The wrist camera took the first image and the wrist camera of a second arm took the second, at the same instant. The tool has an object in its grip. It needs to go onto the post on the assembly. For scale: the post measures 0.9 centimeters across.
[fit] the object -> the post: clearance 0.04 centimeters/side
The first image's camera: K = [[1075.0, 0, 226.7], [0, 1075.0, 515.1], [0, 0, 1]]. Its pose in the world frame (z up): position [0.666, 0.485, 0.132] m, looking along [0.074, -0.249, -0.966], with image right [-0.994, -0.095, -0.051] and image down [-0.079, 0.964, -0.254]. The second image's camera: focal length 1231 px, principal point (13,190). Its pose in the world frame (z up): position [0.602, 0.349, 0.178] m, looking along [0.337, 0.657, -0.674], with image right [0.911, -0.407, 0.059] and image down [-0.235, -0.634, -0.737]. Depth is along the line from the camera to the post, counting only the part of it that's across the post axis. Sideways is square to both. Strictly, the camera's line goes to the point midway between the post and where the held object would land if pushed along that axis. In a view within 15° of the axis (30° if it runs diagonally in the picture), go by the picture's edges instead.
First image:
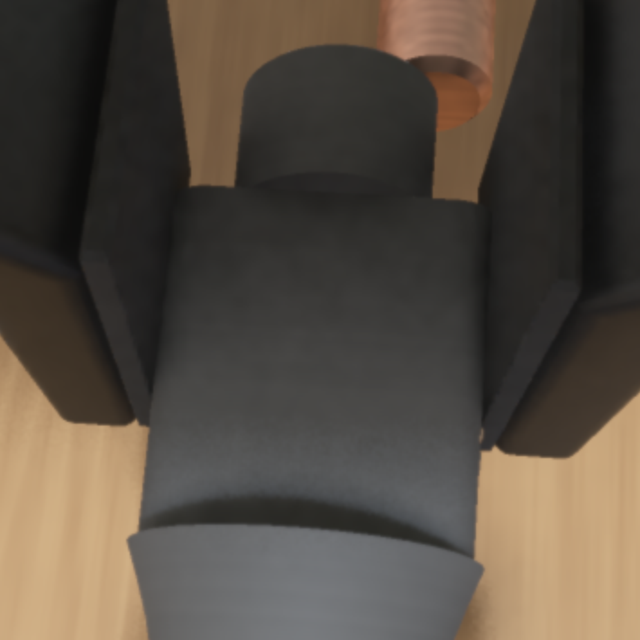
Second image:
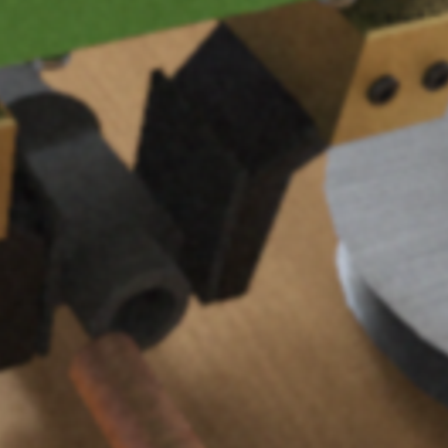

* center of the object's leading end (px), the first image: (339,101)
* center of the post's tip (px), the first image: (431,103)
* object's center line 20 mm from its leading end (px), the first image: (319,357)
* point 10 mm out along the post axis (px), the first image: (425,220)
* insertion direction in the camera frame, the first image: [0.09, -0.96, 0.25]
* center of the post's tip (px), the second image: (99,354)
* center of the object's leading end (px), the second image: (143,316)
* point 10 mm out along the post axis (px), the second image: (64,299)
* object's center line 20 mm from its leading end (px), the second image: (73,221)
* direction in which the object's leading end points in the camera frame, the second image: [0.41, 0.58, -0.70]
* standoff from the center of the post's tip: 1.9 mm
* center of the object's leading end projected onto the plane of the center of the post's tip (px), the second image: (150,327)
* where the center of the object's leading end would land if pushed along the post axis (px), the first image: (341,79)
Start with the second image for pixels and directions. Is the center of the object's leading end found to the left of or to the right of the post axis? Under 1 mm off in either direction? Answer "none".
right
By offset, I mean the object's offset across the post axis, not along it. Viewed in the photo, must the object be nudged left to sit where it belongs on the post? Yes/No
Yes
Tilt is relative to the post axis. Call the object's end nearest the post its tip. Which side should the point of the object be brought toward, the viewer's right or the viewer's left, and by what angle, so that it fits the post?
The viewer's left, 1.8°
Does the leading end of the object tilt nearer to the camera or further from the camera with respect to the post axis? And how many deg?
3.6° nearer
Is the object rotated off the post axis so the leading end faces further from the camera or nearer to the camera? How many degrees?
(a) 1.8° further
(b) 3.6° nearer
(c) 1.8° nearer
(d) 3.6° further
b
